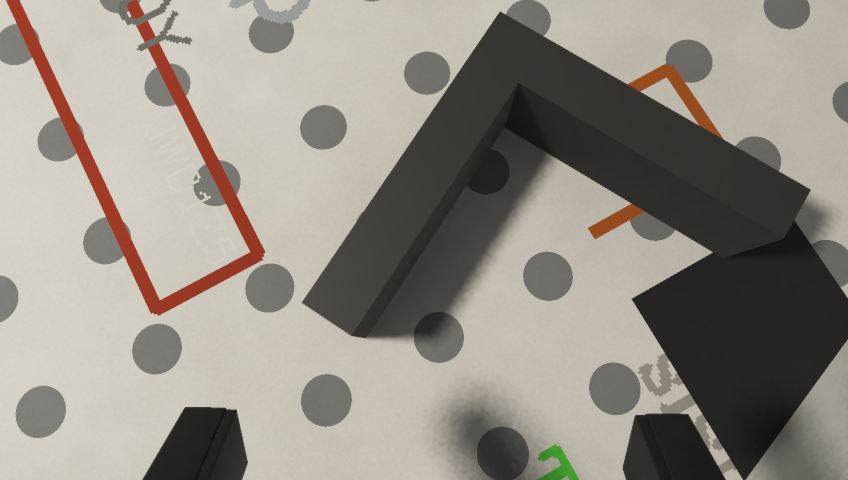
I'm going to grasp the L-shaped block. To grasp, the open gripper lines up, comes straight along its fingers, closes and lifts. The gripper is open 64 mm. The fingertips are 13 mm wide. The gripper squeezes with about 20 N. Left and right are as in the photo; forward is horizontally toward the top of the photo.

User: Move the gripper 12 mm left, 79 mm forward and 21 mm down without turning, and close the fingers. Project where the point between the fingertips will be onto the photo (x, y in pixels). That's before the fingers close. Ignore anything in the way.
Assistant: (382, 58)

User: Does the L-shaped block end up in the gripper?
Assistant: No

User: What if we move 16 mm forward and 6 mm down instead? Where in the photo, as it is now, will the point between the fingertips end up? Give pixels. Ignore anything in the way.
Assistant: (434, 343)

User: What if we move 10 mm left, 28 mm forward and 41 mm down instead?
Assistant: (394, 295)

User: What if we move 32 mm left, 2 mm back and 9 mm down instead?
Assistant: (259, 442)

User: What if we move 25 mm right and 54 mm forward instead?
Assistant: (571, 131)
